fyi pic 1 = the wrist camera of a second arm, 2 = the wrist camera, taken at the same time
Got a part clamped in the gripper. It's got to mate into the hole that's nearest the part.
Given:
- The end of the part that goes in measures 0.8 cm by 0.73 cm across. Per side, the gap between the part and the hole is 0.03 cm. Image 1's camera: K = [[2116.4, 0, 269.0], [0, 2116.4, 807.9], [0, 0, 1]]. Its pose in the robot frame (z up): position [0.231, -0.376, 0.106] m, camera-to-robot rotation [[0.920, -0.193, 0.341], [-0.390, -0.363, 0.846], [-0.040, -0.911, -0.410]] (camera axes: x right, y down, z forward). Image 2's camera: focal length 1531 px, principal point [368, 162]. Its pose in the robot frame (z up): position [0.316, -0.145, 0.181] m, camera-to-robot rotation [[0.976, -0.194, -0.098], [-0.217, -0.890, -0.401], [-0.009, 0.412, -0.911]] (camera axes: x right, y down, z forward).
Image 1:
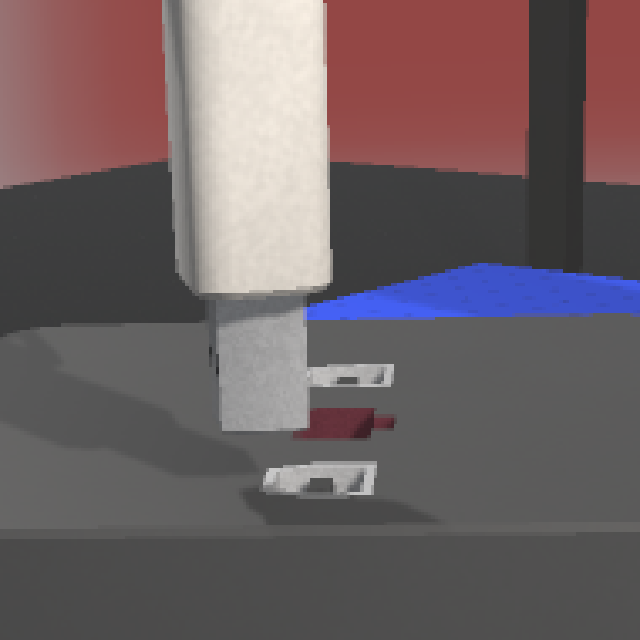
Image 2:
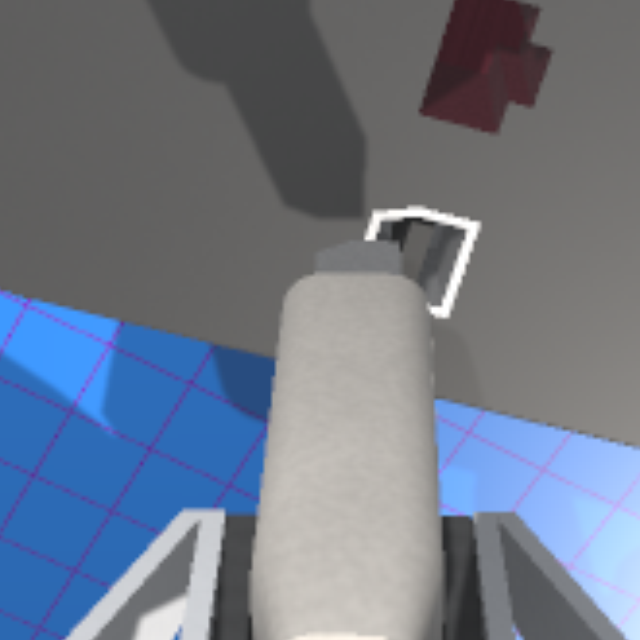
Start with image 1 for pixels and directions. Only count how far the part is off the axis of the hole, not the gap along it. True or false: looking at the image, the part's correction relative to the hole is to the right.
True

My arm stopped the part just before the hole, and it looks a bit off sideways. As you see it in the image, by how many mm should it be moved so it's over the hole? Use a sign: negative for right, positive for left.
-5 mm

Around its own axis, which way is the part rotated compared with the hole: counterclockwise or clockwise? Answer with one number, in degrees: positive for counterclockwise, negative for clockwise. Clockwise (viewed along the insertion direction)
15
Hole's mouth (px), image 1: [319, 479]
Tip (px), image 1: [259, 423]
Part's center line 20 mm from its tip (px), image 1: [248, 184]
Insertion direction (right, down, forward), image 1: [0.04, 0.91, 0.41]
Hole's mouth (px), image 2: [413, 258]
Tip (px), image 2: [358, 279]
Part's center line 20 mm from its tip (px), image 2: [354, 405]
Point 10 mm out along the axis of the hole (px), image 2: [415, 312]
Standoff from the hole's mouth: 5 mm
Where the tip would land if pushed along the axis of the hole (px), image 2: [359, 251]
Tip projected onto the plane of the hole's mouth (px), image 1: [261, 483]
